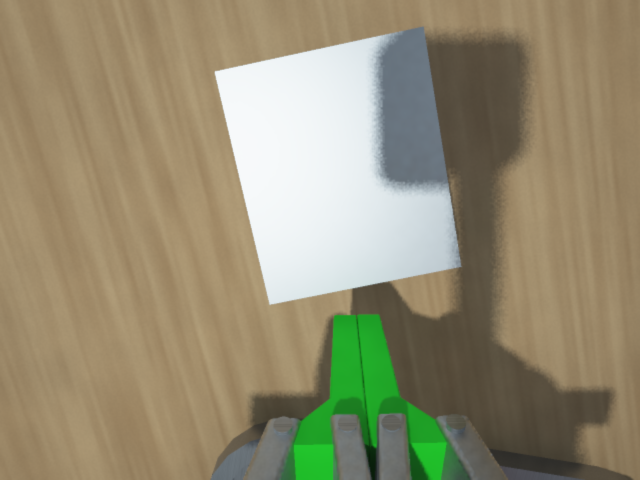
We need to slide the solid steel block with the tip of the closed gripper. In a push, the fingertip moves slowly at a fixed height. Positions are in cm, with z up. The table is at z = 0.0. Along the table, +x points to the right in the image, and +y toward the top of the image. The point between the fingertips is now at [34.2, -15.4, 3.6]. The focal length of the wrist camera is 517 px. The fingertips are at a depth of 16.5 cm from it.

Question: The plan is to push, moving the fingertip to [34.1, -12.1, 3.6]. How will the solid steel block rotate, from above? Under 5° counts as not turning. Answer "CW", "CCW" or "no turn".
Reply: no turn
